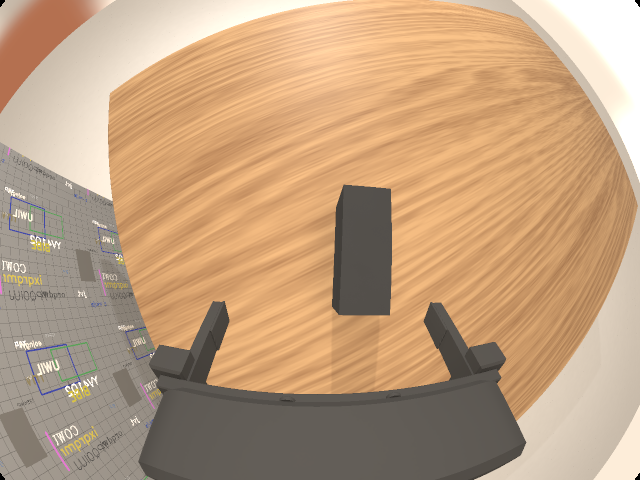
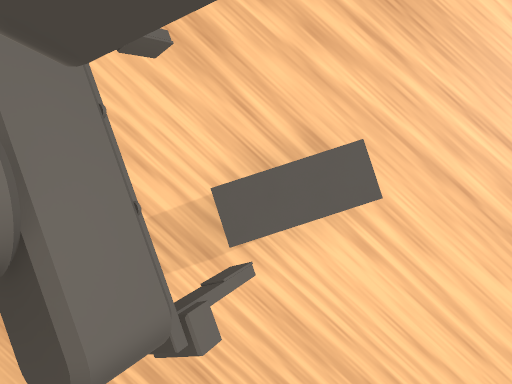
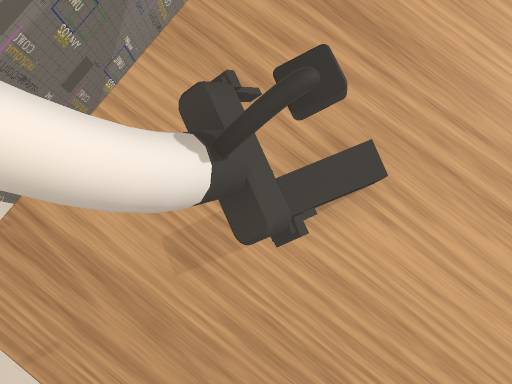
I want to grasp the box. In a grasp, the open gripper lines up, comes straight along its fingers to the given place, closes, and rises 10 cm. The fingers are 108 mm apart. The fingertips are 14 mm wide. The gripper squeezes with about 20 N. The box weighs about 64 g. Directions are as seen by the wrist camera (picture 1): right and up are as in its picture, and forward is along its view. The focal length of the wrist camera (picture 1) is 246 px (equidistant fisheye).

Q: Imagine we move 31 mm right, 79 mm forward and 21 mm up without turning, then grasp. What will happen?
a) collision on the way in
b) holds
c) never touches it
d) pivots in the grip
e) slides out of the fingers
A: b

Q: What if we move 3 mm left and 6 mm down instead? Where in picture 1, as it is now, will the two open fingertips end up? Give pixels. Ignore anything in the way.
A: [223, 321] and [421, 322]

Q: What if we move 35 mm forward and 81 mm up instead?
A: [246, 174] and [406, 179]

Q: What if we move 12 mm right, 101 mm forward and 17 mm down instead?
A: [279, 299] and [393, 299]
